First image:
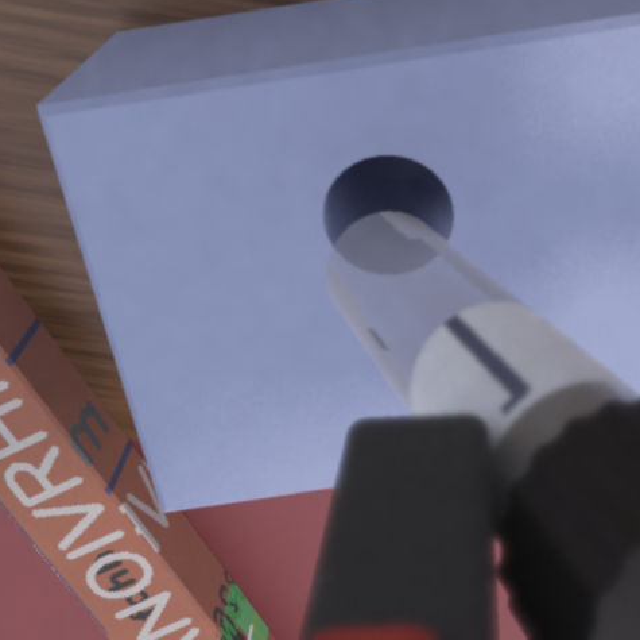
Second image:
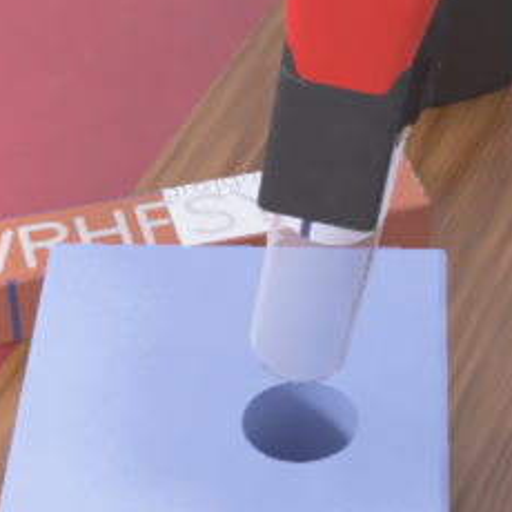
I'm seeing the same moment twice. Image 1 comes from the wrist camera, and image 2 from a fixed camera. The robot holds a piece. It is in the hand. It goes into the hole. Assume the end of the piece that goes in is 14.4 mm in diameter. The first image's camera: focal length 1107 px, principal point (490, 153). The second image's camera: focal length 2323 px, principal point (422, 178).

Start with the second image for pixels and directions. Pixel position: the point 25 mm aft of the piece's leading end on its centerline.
(320, 251)

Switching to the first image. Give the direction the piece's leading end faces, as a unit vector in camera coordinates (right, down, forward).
[-0.33, -0.16, 0.93]

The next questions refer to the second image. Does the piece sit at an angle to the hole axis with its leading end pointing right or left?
Left

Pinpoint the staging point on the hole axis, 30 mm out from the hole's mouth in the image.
(297, 265)

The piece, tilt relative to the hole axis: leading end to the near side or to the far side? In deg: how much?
Far side, 19 degrees

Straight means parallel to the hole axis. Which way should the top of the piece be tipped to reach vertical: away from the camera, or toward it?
away

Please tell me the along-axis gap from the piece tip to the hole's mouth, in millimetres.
15.8 mm

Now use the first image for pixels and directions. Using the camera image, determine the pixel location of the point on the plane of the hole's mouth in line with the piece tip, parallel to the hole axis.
(390, 215)

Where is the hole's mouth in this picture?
(388, 216)

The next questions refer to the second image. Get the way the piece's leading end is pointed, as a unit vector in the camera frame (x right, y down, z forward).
[-0.15, 0.55, 0.82]

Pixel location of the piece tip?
(299, 342)

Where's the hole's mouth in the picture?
(300, 421)

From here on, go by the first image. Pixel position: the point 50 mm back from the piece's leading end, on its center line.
(540, 435)

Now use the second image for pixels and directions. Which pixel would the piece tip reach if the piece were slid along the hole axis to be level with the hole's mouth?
(301, 422)

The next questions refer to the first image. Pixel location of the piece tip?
(384, 269)

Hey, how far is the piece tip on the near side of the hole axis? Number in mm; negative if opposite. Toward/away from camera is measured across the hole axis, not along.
0.2

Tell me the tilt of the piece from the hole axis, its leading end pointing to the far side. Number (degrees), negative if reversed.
13

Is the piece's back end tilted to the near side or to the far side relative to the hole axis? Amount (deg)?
Near side, 13 degrees
